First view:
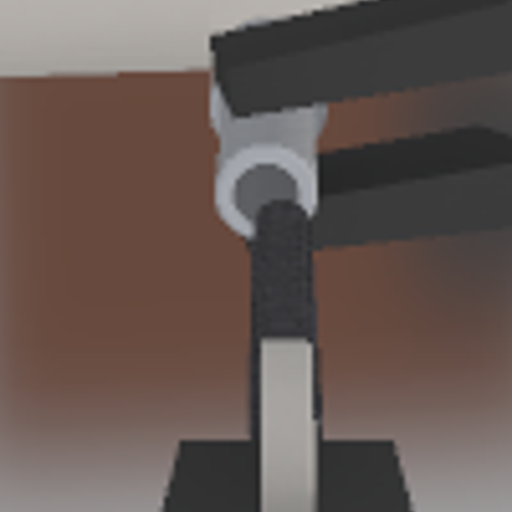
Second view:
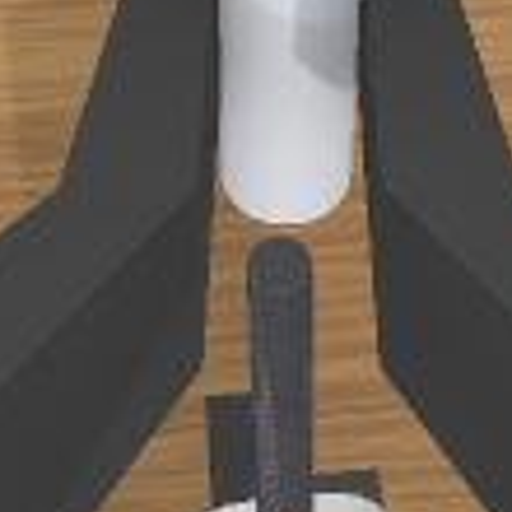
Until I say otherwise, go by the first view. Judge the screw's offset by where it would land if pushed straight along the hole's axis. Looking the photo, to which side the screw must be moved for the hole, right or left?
Left
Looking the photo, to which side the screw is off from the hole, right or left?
Right
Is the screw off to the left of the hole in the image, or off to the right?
It's off to the right.
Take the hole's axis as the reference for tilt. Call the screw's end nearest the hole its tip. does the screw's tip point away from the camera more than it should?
no
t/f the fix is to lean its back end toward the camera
true
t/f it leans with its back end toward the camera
false
